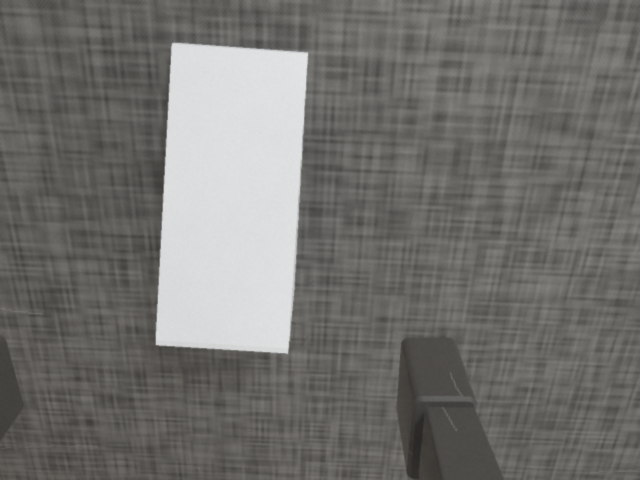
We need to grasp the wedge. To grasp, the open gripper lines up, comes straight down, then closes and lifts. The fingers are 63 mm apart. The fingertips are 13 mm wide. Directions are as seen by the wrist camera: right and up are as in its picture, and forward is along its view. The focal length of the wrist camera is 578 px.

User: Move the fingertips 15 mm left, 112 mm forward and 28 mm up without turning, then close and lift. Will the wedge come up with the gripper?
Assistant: Yes.

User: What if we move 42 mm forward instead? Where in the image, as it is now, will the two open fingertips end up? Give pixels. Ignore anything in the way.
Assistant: (108, 332) and (374, 333)

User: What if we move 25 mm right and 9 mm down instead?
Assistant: (169, 425) and (551, 428)
